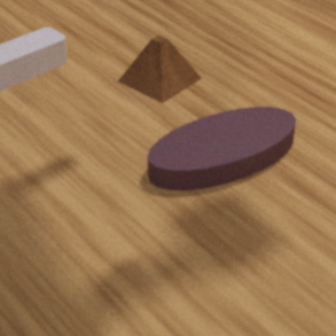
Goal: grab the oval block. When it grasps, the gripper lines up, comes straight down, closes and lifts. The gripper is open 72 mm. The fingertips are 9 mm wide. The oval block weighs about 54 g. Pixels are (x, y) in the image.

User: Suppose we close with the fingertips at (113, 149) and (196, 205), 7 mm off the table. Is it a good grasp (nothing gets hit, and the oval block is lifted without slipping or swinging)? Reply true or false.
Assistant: false
